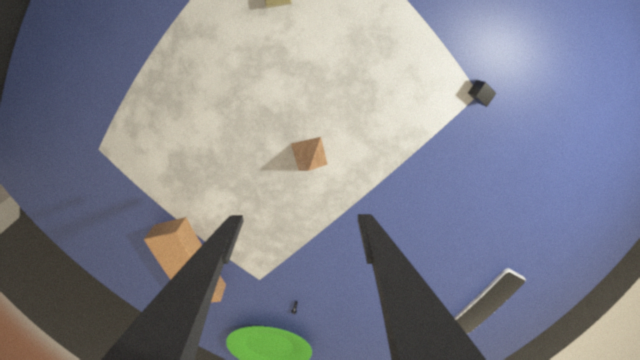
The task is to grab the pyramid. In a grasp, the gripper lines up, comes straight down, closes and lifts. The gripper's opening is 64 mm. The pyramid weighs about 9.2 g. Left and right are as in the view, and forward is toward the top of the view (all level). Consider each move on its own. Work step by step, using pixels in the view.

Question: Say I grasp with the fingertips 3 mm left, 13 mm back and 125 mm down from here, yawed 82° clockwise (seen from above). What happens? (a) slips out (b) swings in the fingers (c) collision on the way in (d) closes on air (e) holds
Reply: Open fingertips: (297, 126) and (309, 187)
Their height above the table: 27 mm
Way in: clear.
The fingers overlap it by 13 mm from their tips.
Width at the pads: 11 mm
Once gripped, the pads press on it about 20° from head-on.
Weight: about 9.2 g
Center of mass: (309, 157), 4 mm horizontally from the middle of where it's gripped
The pads can hold that.
Answer: e

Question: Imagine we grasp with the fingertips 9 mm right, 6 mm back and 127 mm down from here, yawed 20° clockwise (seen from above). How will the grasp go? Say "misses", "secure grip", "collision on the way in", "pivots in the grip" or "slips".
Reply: Open fingertips: (284, 139) and (347, 160)
Their height above the table: 25 mm
Way in: clear.
Between the pads: nothing. They close 4 mm to the side of it.
Answer: misses

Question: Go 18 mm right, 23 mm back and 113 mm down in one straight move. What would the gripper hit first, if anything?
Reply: Path of the gripper's tip: (299, 217) to (325, 172)
Height above the table: 152 mm to 39 mm
Nothing is in the way.
Answer: Nothing
